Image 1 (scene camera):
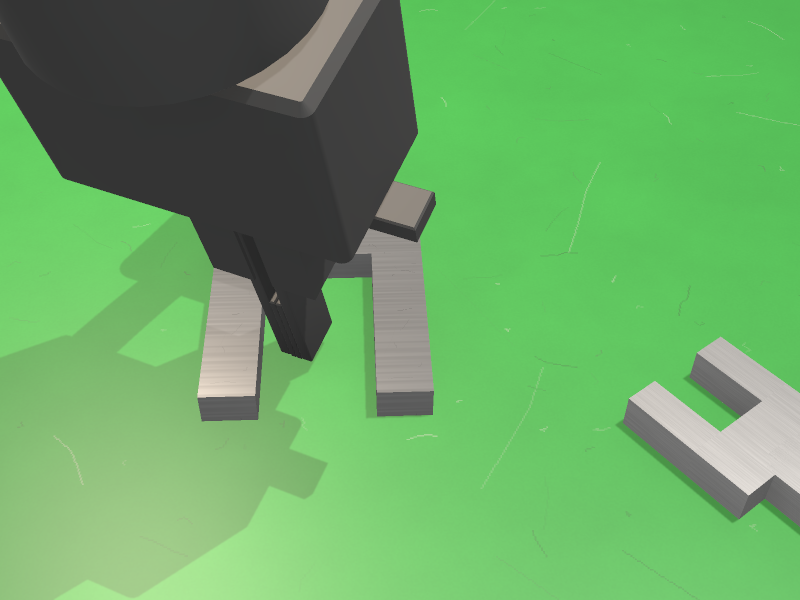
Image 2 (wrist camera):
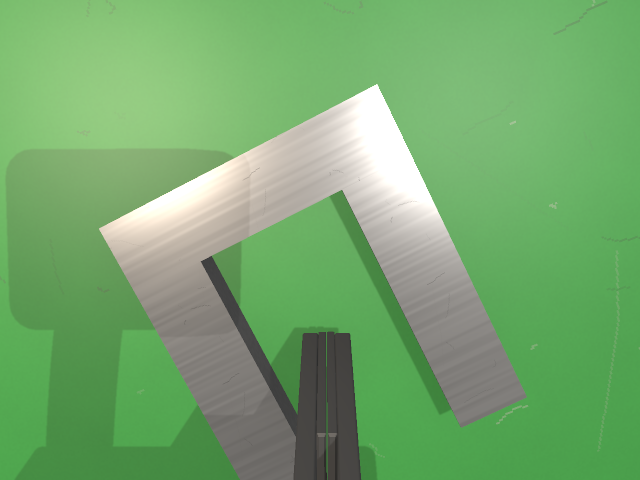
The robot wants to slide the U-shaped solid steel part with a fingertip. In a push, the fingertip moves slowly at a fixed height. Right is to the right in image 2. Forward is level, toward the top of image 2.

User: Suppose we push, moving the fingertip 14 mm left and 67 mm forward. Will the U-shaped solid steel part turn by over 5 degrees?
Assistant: No
